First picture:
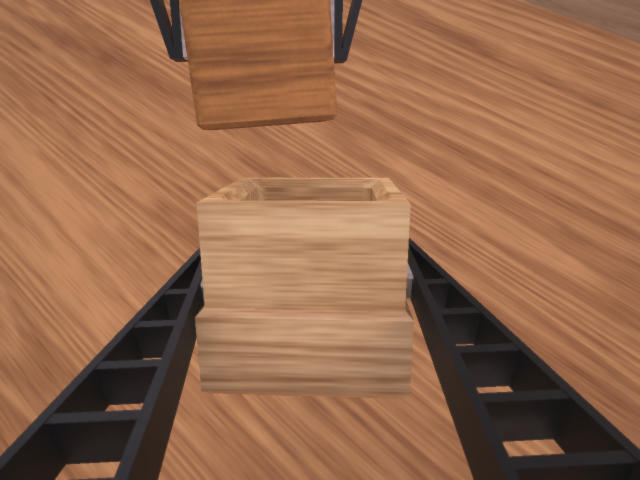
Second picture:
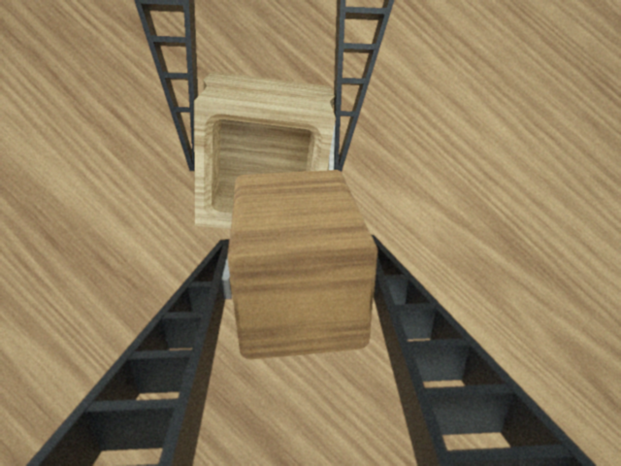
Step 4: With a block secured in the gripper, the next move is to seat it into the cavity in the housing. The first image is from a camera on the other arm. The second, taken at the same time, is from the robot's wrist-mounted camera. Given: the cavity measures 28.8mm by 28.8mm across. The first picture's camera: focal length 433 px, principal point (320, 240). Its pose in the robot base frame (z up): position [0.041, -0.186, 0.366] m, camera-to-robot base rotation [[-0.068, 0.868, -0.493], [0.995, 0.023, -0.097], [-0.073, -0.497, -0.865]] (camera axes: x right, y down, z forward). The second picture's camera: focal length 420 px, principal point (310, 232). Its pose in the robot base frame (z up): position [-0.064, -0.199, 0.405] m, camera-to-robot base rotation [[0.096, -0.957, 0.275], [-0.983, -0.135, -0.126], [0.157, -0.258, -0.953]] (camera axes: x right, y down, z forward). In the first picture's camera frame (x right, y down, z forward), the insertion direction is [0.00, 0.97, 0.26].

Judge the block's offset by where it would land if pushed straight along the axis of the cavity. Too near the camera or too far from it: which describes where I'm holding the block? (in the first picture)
Too far from it.
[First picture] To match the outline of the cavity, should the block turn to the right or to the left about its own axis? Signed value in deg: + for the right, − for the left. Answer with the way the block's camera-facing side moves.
-8
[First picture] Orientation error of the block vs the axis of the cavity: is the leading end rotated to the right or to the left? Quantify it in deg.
4° right
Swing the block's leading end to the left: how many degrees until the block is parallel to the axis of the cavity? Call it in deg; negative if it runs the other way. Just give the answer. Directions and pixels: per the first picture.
4
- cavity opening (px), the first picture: (310, 187)
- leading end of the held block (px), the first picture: (269, 125)
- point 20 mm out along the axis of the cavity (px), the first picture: (309, 91)
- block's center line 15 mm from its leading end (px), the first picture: (262, 54)
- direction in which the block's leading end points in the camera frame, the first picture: [0.08, 0.96, 0.25]
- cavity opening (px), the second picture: (261, 175)
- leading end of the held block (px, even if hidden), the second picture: (291, 218)
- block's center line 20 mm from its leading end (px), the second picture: (297, 259)
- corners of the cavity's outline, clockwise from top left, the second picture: (211, 120), (316, 132), (304, 223), (210, 214)
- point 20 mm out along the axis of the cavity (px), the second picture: (256, 205)
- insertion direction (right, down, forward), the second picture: [-0.04, -0.50, 0.87]
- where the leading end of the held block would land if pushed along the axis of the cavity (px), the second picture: (291, 198)
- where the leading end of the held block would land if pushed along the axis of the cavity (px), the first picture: (271, 183)
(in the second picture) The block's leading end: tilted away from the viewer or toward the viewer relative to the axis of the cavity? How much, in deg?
0°
